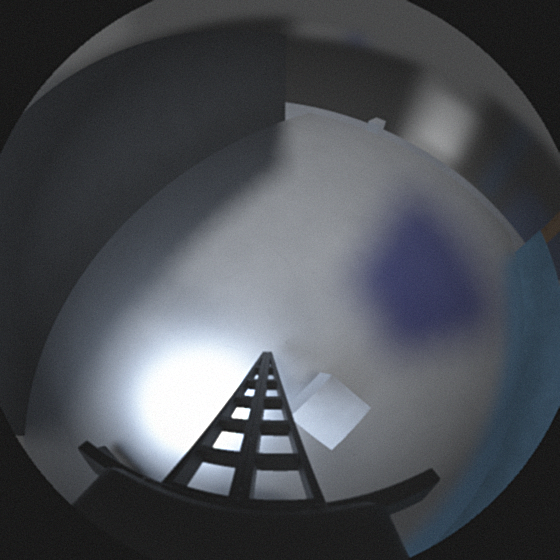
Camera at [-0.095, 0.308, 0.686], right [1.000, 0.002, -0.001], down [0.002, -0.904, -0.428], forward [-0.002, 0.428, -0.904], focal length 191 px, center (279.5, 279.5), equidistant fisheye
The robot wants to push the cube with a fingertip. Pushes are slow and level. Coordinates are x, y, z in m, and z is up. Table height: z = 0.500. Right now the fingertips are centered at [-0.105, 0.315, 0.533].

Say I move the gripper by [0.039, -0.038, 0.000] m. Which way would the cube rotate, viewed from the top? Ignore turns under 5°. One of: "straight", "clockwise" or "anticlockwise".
straight
